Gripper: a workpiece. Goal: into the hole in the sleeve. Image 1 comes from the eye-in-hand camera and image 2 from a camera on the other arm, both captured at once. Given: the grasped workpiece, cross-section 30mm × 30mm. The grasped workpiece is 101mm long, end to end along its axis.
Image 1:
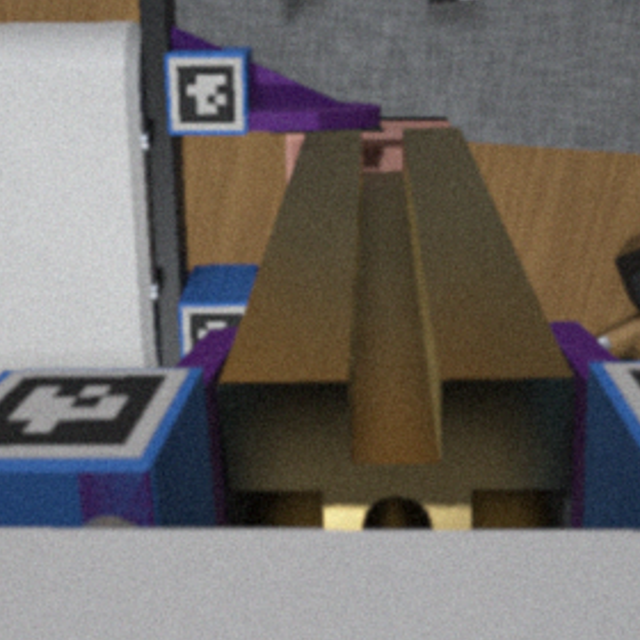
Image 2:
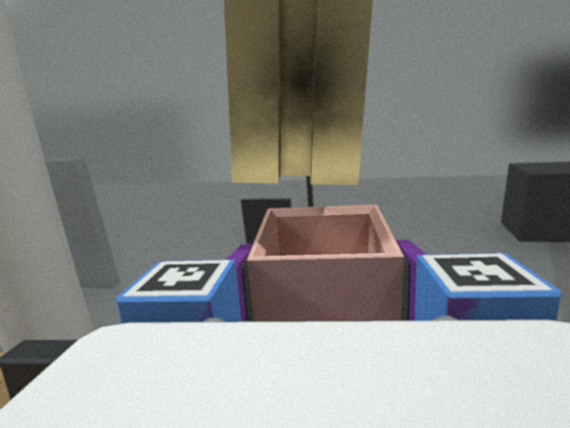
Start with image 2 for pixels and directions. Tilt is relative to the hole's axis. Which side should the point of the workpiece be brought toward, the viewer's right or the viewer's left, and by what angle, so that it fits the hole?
The viewer's right, 4°
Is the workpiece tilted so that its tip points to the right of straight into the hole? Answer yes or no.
no
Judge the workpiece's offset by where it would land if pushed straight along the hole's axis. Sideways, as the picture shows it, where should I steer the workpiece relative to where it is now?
Further right
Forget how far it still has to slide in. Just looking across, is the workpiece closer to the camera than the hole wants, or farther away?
farther away
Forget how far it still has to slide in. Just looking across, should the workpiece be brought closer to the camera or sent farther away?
closer
